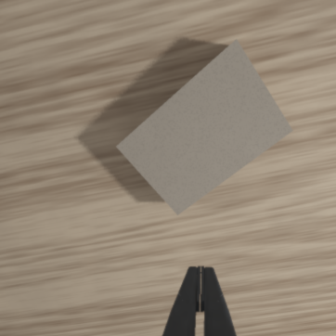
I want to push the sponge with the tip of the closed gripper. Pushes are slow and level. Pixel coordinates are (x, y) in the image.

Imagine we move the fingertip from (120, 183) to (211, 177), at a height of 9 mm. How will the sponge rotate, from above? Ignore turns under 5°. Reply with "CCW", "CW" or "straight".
CCW
